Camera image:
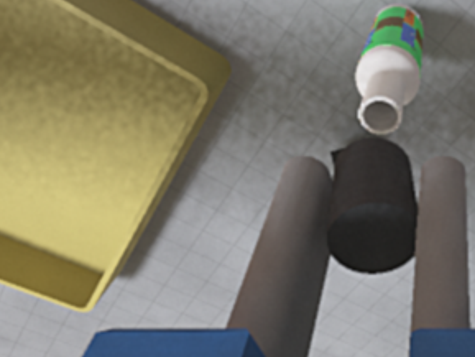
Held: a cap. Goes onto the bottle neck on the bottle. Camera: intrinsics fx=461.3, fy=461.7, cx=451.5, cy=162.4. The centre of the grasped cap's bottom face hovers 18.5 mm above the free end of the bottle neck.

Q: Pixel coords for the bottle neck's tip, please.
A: [380, 116]

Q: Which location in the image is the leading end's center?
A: [373, 170]

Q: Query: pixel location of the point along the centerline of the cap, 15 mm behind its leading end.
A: [374, 213]

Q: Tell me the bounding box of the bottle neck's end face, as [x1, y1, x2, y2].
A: [358, 96, 401, 134]

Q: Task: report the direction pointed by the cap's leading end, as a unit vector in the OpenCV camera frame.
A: [-0.16, -0.53, 0.83]

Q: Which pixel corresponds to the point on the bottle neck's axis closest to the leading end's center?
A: [371, 155]

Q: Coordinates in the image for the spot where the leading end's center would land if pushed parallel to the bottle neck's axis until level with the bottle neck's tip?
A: [381, 129]

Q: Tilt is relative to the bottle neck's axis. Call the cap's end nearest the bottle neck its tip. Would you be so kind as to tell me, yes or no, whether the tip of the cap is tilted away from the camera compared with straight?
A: Yes

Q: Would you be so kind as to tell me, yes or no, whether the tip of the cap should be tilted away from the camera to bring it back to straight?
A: No

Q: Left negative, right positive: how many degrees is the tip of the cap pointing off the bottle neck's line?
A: -7°

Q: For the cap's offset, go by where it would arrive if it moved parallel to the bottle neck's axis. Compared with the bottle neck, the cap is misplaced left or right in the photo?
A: Right

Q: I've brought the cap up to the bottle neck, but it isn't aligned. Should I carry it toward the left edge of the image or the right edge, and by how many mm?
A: The left edge, 1 mm

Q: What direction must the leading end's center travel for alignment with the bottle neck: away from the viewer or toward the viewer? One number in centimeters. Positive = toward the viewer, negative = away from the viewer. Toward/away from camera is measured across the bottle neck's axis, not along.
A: 0.4

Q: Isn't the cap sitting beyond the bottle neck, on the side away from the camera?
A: Yes
